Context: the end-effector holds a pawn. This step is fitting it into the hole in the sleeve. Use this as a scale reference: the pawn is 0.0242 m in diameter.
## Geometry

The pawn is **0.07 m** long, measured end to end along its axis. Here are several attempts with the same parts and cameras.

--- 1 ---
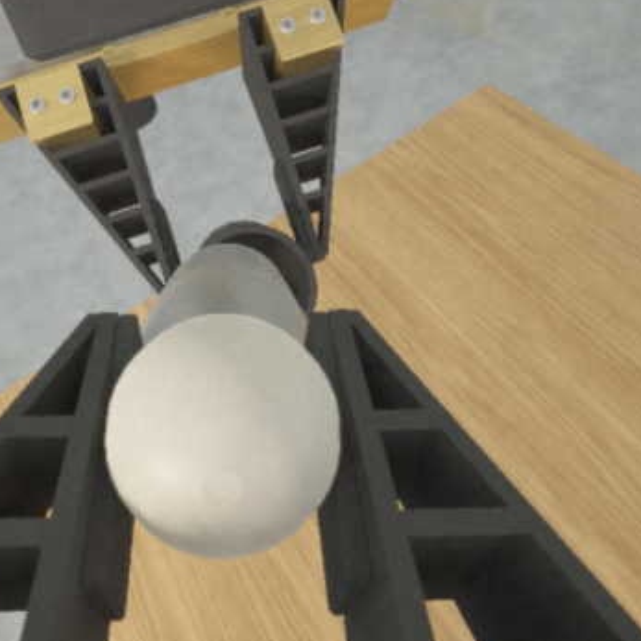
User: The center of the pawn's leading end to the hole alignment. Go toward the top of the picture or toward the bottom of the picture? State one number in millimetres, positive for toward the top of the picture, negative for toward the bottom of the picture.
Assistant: -1.4
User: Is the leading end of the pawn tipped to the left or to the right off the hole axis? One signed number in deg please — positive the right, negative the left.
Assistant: +1
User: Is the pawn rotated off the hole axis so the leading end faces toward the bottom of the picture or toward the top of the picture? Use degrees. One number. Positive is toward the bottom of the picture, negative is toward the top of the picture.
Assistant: -2
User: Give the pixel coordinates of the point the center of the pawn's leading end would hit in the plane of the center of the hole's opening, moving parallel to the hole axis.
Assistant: (226, 285)

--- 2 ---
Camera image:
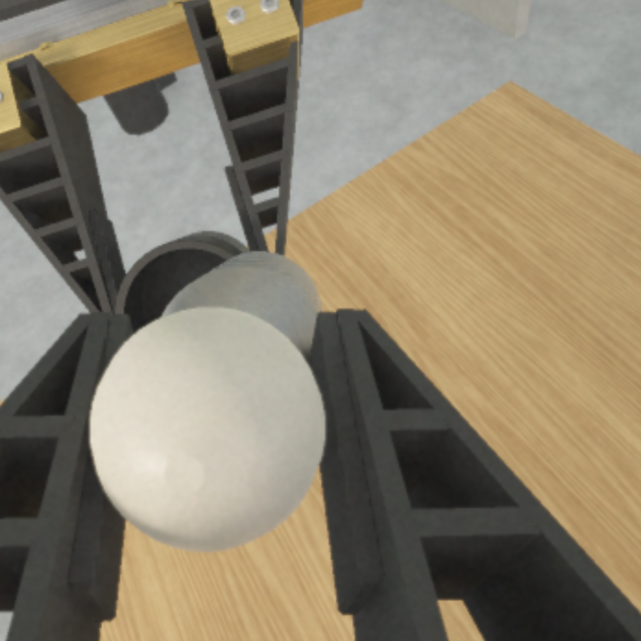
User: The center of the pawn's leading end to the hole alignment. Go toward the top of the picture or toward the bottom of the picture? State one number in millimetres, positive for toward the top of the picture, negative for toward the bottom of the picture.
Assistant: -2.6
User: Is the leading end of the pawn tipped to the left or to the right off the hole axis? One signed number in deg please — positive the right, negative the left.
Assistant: +5
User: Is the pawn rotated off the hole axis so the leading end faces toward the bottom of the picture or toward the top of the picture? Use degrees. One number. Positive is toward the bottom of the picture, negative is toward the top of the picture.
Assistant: 0
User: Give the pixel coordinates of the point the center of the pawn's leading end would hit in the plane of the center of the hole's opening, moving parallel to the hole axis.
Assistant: (259, 303)

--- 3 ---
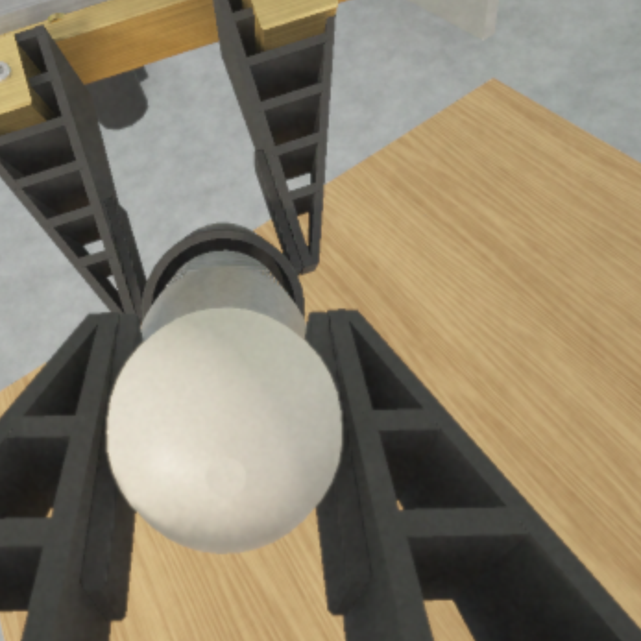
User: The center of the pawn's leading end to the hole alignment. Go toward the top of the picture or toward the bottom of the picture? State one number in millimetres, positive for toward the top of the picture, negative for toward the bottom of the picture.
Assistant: 0.0
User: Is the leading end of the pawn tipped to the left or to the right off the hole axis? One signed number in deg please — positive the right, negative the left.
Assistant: 0
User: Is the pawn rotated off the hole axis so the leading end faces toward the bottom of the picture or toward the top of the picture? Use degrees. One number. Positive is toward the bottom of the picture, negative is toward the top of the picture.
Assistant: 0
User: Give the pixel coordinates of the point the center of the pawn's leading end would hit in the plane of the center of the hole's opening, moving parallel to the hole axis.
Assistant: (223, 310)
